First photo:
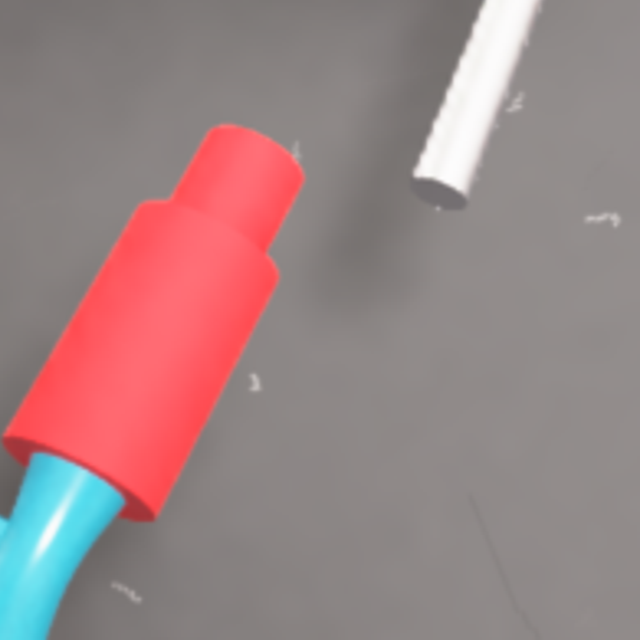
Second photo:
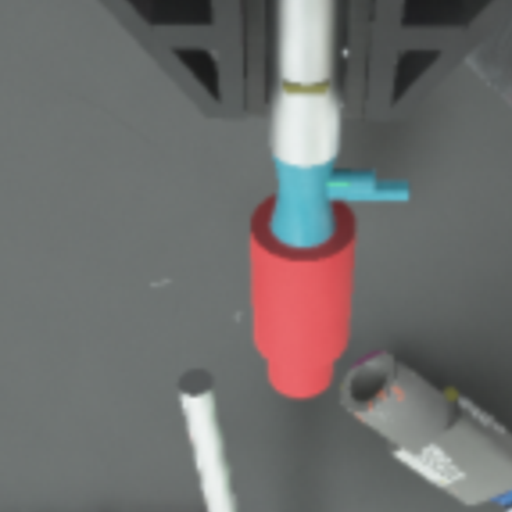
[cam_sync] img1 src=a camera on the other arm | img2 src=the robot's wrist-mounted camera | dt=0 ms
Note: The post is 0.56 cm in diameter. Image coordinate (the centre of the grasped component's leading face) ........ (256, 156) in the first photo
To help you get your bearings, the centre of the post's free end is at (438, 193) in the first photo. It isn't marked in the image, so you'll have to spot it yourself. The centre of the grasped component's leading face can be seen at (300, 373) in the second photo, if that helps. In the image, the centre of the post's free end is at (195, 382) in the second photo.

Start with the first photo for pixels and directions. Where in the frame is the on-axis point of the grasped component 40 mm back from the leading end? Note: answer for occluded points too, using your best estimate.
(17, 590)
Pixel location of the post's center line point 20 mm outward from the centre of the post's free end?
(357, 400)
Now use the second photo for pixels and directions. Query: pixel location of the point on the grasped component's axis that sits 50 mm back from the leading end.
(305, 101)
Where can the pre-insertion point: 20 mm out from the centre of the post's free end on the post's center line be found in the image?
(176, 297)
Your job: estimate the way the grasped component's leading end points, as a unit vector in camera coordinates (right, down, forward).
[0.02, 0.61, 0.80]
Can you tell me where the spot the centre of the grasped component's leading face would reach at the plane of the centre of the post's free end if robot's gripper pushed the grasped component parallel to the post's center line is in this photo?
(301, 382)
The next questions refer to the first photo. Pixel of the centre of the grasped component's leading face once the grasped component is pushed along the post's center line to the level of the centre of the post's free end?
(267, 133)
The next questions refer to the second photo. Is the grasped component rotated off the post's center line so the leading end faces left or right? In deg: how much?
Left, 4°
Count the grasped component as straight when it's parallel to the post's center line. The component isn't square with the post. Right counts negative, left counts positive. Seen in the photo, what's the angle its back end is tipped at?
-4°
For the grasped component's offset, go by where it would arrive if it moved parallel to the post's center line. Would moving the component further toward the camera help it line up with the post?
No
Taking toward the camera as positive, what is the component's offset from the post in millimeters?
3.1 mm
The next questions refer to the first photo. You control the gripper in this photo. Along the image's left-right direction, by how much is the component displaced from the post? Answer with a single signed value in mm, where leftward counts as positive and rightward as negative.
+16.5 mm
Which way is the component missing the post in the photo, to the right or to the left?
It's missing it to the left.
